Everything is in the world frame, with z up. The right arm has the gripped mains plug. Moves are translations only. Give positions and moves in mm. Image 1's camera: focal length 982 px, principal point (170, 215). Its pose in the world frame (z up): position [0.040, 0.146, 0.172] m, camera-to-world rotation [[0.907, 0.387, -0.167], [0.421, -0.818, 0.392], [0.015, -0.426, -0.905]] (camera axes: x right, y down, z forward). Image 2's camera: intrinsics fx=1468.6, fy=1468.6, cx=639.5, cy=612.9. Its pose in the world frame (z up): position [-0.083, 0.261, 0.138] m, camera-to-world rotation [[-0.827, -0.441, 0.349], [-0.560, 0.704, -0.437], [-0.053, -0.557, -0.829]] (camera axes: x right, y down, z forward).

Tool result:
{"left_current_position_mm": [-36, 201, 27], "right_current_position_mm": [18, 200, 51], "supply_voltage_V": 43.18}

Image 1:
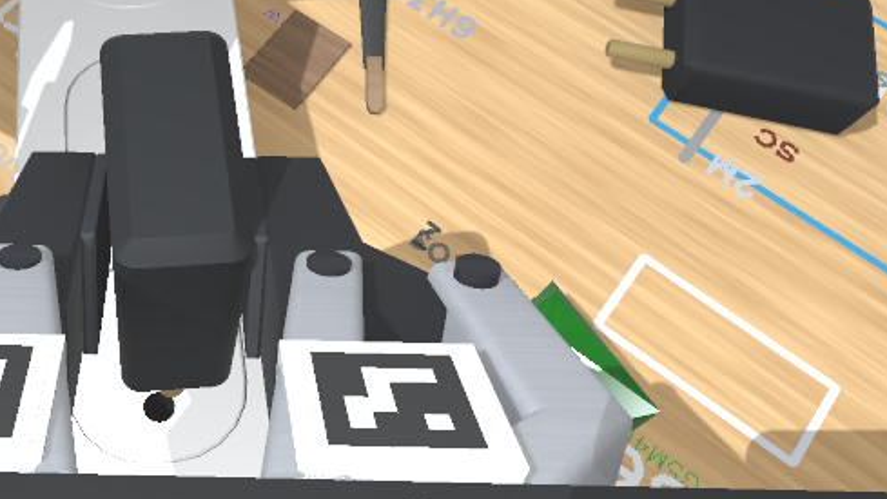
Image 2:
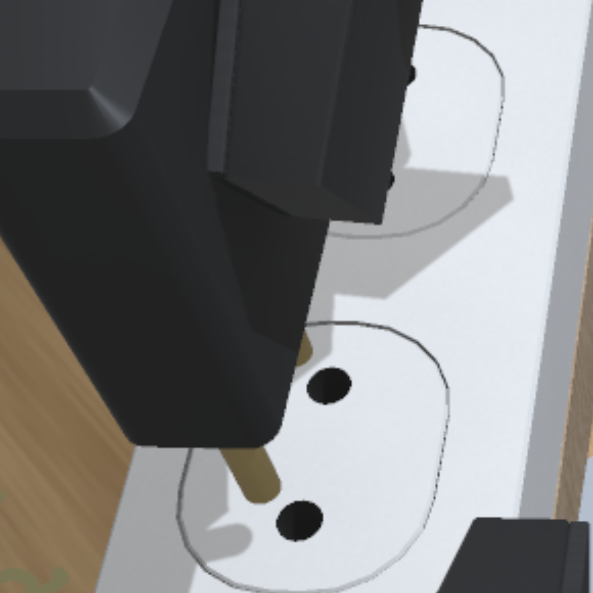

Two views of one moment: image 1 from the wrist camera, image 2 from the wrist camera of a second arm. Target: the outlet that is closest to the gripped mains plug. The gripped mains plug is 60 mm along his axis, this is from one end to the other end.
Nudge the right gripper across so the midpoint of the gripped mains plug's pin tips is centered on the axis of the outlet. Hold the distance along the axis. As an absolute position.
[17, 198, 51]

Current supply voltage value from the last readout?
43.18 V
